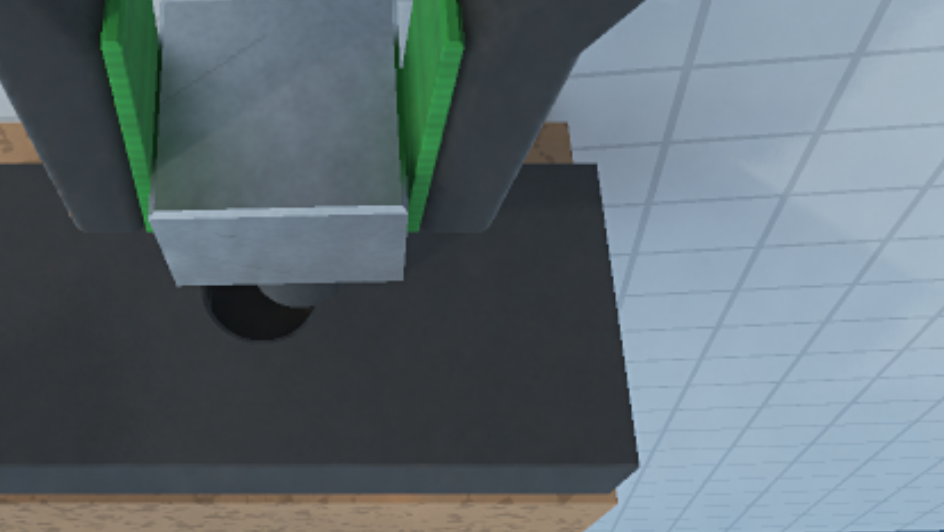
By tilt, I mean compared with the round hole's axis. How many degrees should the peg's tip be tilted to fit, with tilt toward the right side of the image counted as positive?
-4°
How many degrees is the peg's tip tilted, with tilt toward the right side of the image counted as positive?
4°
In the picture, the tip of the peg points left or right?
right
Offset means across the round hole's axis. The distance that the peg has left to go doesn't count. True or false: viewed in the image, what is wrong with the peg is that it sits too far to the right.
True
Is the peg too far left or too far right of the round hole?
right
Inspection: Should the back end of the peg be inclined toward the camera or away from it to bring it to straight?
The back end should be inclined 2° away from the camera.
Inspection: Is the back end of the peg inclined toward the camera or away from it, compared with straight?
The back end is inclined 2° toward the camera.
